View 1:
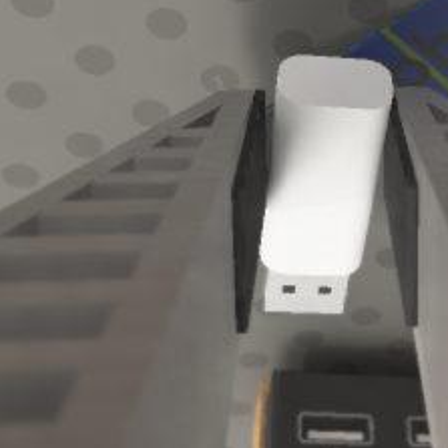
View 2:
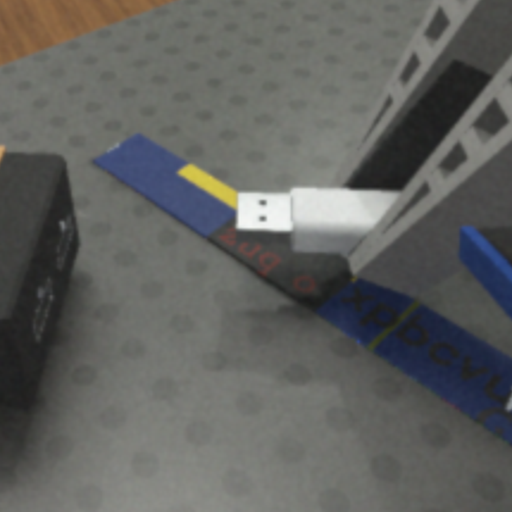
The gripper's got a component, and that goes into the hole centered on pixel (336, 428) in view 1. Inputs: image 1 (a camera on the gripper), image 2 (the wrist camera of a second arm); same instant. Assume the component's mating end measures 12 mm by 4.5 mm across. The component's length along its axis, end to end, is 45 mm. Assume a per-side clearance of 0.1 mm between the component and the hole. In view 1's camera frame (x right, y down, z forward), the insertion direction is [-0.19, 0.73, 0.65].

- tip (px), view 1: (303, 301)
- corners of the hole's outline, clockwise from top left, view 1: (301, 415), (369, 417), (370, 442), (301, 439)
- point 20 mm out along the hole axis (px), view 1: (353, 366)
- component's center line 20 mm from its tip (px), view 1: (316, 213)
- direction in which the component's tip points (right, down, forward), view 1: [-0.16, 0.75, 0.64]
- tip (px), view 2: (236, 216)
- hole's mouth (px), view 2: (64, 242)
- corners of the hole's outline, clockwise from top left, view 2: (69, 215), (72, 230), (60, 269), (56, 254)
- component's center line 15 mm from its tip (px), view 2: (305, 219)
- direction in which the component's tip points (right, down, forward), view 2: [-0.99, -0.03, 0.17]
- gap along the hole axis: 37.7 mm
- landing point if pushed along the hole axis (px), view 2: (74, 208)
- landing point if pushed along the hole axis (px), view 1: (275, 428)
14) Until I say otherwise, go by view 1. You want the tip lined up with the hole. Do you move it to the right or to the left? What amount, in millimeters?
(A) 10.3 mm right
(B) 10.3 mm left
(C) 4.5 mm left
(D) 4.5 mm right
A
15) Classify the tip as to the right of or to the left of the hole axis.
left
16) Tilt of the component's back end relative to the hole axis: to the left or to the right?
left
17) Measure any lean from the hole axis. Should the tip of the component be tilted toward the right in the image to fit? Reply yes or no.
no
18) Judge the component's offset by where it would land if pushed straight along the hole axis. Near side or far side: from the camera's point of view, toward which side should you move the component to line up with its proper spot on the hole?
Far side
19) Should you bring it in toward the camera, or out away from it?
Out away from it
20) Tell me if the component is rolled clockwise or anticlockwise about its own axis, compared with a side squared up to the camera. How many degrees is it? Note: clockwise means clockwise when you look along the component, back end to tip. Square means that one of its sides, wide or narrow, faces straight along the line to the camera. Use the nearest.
7° anticlockwise
